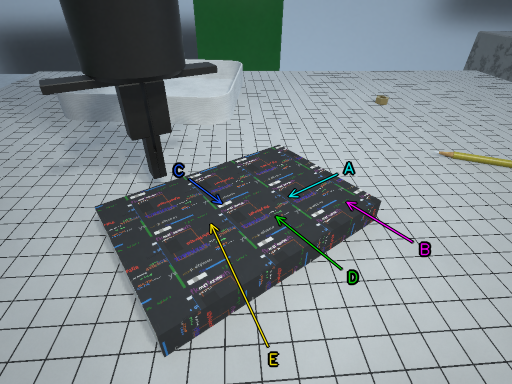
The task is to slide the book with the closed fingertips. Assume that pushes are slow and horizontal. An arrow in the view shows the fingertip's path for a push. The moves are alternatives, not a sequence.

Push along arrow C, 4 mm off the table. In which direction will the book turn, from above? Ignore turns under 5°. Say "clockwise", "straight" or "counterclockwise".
straight

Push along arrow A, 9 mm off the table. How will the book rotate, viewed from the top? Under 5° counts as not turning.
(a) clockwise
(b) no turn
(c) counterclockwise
b
